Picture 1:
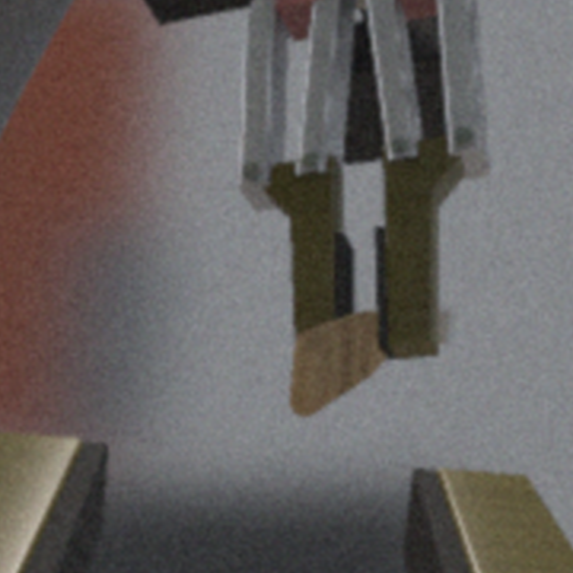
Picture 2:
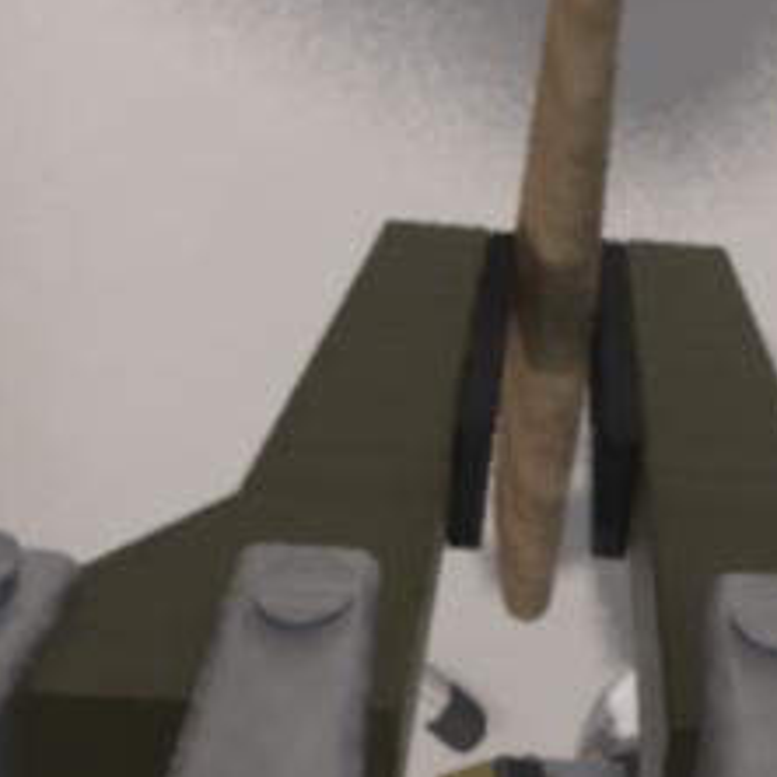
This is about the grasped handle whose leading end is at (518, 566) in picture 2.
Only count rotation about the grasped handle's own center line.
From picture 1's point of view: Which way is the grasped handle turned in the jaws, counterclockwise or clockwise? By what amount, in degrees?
clockwise, 13.3°
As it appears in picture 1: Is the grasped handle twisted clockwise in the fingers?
yes
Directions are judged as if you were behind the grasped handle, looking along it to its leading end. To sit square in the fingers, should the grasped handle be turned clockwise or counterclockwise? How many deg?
clockwise, 13.3°
